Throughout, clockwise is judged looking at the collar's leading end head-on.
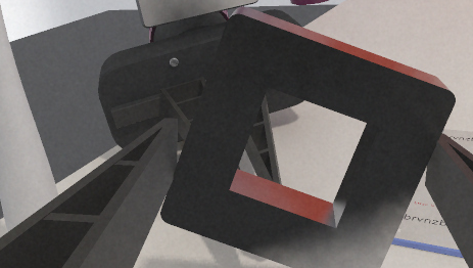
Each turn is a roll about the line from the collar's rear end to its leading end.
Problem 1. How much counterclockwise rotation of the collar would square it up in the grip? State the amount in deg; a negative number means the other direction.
-17.3
